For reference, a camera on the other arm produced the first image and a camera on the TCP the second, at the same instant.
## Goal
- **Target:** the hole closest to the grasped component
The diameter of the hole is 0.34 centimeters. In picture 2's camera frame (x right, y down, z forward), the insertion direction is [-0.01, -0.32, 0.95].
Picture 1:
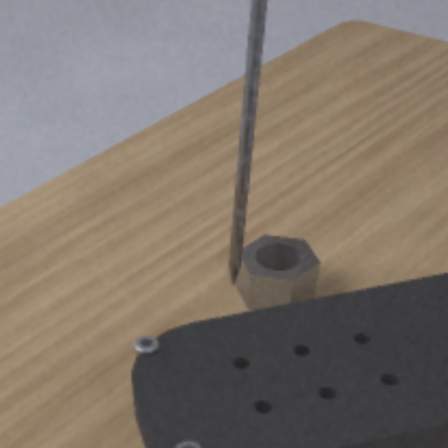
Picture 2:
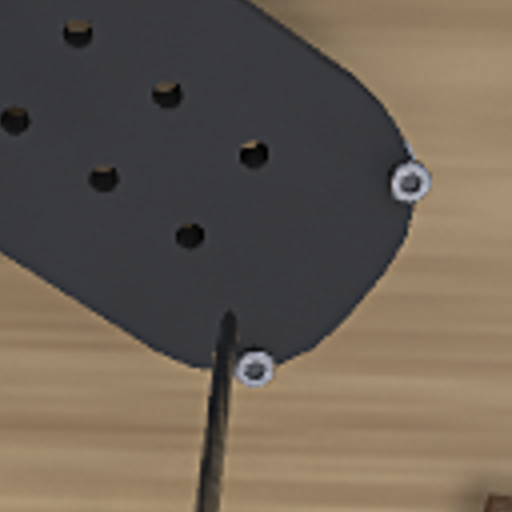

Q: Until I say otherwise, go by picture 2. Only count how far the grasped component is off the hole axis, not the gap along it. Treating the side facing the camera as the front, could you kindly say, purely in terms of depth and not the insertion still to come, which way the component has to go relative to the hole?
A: Toward the front
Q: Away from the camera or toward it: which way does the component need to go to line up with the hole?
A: toward
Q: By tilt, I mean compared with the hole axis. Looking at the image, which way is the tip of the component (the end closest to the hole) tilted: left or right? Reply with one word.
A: right
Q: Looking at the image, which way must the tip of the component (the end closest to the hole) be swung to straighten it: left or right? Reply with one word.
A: left
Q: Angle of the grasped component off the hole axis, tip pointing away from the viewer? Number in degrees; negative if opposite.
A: -2
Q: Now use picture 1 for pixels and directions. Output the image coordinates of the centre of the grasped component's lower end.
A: [232, 284]
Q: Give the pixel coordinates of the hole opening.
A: [241, 362]
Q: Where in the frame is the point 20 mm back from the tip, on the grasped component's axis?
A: [245, 151]
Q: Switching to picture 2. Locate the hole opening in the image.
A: [189, 236]
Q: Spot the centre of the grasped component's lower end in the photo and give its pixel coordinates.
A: [230, 310]
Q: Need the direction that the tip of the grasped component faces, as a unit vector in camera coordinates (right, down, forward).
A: [0.14, -0.39, 0.91]
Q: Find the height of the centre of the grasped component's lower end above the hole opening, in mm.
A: 17.9
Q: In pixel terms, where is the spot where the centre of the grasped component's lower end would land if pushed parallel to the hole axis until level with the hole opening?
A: [215, 245]
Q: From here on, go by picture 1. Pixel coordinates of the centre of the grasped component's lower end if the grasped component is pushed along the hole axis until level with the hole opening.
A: [227, 368]
